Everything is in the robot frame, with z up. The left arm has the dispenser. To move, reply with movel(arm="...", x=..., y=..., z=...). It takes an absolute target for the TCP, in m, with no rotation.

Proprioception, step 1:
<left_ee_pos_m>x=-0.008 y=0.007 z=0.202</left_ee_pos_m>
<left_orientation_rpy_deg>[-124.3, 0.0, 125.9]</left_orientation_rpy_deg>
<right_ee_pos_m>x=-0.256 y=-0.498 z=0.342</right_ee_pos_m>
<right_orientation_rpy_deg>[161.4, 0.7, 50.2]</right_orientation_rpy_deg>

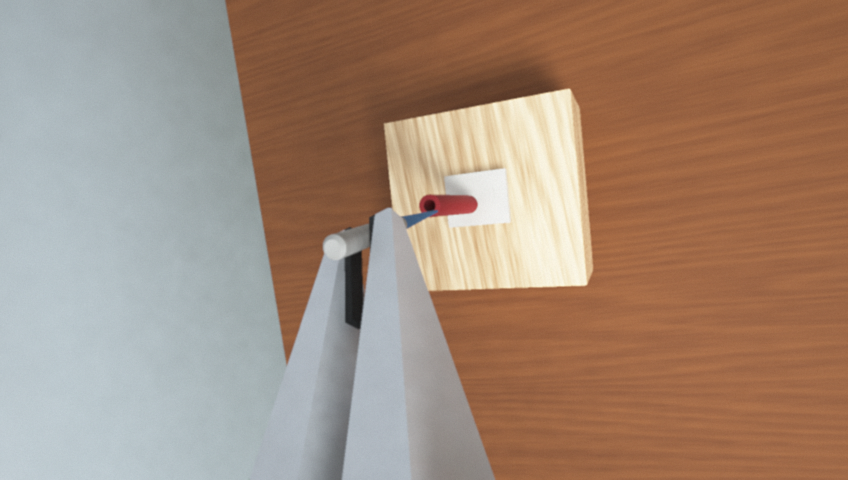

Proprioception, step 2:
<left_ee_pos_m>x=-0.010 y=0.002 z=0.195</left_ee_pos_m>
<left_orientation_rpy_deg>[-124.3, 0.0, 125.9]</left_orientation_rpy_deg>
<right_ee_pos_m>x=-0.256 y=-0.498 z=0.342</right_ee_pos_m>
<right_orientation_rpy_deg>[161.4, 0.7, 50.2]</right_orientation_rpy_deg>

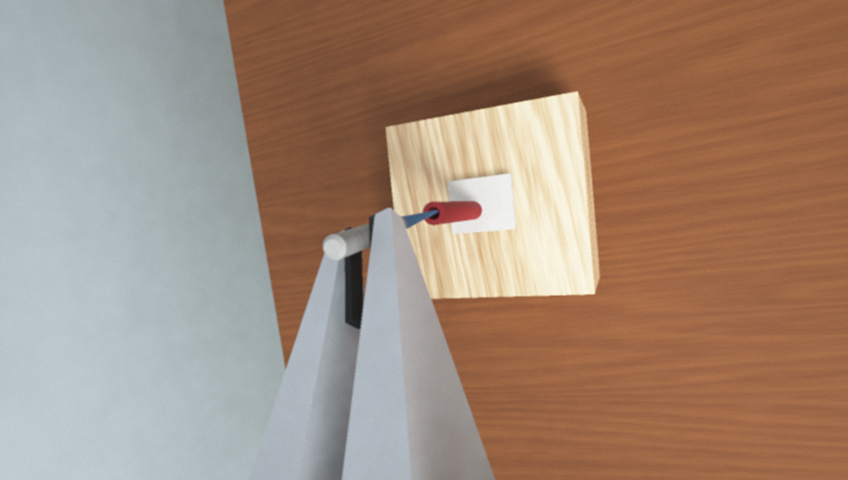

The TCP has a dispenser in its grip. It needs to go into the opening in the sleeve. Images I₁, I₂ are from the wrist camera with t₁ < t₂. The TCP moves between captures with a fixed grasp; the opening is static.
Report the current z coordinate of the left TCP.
0.195
